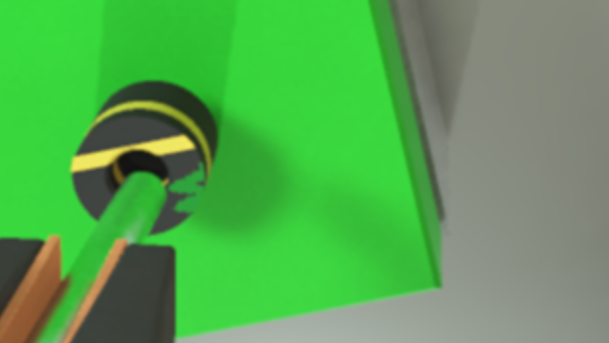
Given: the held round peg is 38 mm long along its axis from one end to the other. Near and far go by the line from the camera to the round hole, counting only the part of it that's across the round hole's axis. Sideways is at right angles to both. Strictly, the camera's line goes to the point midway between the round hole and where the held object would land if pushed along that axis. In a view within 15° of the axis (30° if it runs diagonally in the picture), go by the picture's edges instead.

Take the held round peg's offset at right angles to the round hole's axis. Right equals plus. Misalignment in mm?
1.3 mm
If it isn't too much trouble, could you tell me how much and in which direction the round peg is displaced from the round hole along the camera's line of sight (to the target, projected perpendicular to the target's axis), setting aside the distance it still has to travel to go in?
4.6 mm toward the camera
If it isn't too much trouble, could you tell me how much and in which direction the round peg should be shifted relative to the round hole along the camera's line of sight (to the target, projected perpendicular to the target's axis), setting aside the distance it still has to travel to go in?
4.6 mm away from the camera
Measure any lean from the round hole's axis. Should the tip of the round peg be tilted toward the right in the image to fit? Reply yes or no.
no
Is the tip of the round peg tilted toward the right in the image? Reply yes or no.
yes
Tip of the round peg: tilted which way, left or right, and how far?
3.8° to the right
